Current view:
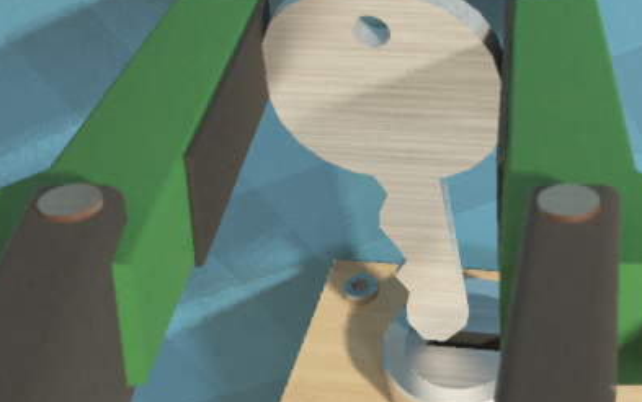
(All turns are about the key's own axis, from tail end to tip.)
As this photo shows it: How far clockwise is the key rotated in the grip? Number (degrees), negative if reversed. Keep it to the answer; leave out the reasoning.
10
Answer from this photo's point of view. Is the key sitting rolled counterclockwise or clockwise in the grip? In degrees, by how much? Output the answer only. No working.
clockwise, 10°
